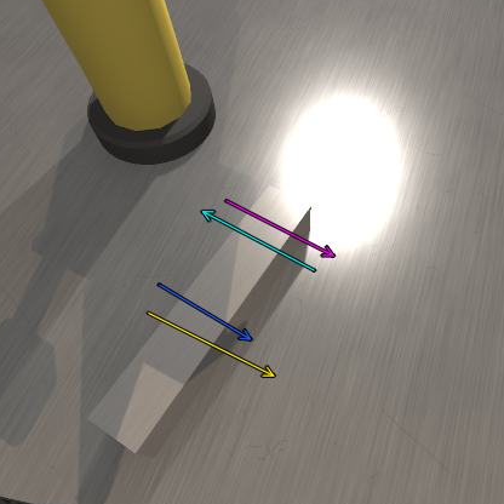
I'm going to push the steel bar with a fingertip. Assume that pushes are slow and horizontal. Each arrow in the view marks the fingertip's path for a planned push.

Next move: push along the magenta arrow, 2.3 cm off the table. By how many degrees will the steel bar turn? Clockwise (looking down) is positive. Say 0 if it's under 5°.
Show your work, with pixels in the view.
The push goes from (226, 200) to (333, 255).
In the view, it goes mostly right.
The center of mass is at (216, 309). Projected to the push's height, it's at (213, 303).
The push's line passes above the center of mass.
Pushing right, above the center of mass, turns it clockwise.
Answer: 35
